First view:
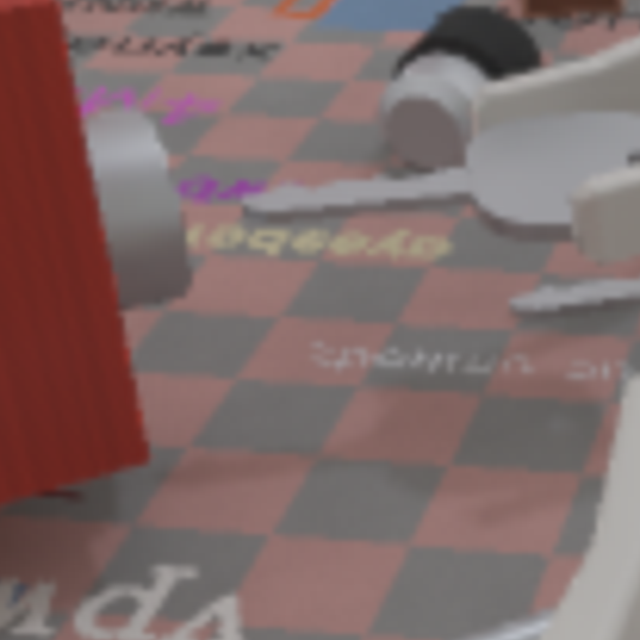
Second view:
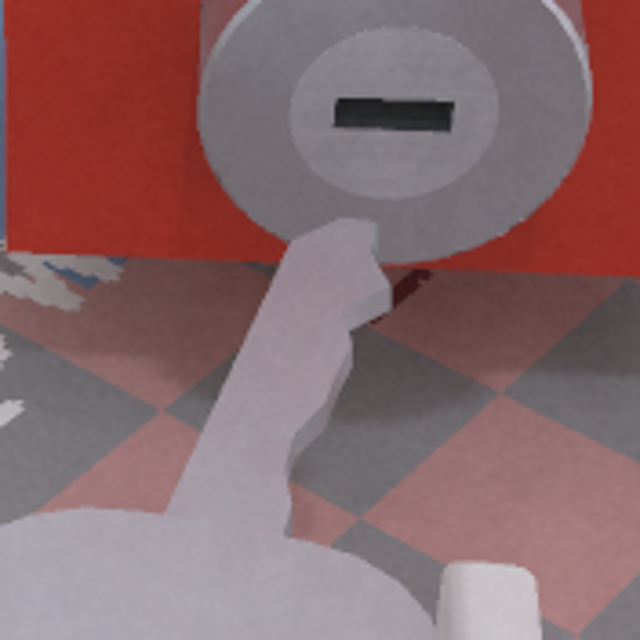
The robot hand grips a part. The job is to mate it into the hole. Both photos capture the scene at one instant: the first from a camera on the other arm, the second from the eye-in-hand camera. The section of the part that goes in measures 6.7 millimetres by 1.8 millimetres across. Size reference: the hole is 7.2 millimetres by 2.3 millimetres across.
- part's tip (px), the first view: (242, 206)
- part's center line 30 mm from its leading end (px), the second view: (212, 565)
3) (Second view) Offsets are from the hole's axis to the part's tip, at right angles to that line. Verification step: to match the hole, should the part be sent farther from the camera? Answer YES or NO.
NO
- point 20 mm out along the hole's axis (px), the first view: (318, 167)
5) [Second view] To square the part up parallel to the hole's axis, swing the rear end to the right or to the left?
right
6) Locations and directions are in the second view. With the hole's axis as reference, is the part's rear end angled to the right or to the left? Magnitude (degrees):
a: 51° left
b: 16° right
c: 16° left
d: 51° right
c
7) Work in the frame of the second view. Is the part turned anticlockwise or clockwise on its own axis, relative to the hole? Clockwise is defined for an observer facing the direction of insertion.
anticlockwise
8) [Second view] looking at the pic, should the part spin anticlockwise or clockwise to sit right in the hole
clockwise
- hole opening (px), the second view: (393, 114)
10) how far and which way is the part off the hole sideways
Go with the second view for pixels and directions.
2.3 mm left
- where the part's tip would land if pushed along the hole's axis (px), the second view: (356, 141)
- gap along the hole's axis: 9.2 mm
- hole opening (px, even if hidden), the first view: (162, 201)
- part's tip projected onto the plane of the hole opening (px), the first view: (169, 223)
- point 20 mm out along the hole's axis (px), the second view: (404, 320)
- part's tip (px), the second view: (359, 231)
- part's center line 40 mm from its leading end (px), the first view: (560, 176)
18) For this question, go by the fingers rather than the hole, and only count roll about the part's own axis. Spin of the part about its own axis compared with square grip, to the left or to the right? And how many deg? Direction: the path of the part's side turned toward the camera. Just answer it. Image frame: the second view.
left, 5°
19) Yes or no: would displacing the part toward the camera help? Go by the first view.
No
